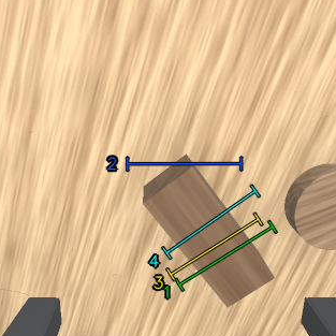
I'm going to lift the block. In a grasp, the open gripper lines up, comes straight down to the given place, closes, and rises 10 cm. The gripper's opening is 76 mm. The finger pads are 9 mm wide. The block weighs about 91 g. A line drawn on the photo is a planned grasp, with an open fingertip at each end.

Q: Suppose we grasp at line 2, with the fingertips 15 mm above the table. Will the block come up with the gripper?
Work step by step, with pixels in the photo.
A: Open fingertips: (127, 163) and (241, 163)
Way in: clear.
The fingers overlap it by 27 mm from their tips.
They meet a corner or a slope.
That's too steep for friction to hold.
Answer: No
